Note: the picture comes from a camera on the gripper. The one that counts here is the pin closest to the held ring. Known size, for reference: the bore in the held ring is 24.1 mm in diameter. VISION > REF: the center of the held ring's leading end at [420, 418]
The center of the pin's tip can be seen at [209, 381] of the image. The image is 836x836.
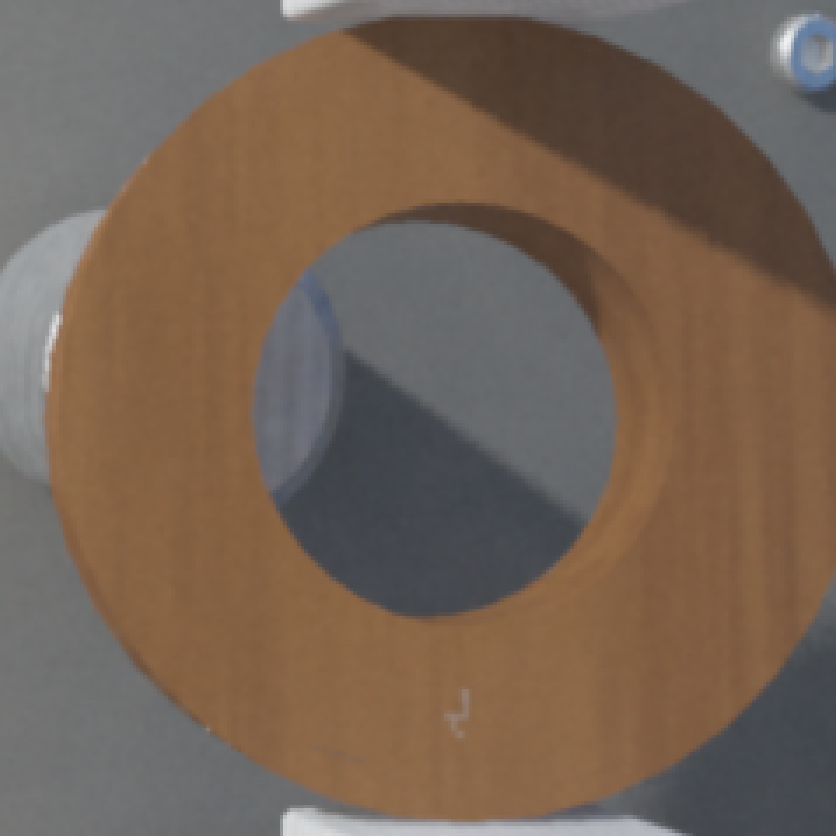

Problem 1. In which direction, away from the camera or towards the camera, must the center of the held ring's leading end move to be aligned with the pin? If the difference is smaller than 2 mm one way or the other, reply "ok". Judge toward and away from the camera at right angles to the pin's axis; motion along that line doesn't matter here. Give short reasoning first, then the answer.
Leading end at [420, 418], pin at [209, 381]
Gap along the axis ≈ 18.2 mm
Pushed straight on, it lands at [292, 388]
Its miss has a component of 83.0 px away from the camera
Scale that way ≈ 13.56 px/mm
Offset = 83.0 / 13.56 = 6.1 mm
Final answer: Towards
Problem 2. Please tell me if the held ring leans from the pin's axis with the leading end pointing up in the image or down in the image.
Down
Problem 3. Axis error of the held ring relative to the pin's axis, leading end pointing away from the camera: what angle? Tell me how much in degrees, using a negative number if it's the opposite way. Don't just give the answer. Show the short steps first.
Leading end at [420, 418]
10 mm back along its center line: [461, 413]
If it were straight, that would be at [504, 438]
The difference has a component of 43.8 px towards the camera
At about 15.54 px/mm, that's 43.8 / 15.54 = 2.8 mm
Its tail end leans asin(2.8 / 10) = 16° that way, so its leading end points away from the camera
Final answer: 16
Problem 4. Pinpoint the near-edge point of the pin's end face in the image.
[87, 352]
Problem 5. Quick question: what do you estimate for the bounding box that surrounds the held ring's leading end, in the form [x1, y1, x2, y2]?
[47, 48, 791, 795]
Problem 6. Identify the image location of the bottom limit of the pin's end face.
[177, 511]
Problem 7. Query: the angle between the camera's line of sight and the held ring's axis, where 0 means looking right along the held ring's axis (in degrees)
13
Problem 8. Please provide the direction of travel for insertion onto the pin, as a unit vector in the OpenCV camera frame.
[-0.29, -0.09, 0.95]
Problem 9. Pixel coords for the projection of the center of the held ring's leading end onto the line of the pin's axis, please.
[329, 411]
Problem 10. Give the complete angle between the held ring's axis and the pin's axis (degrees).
17
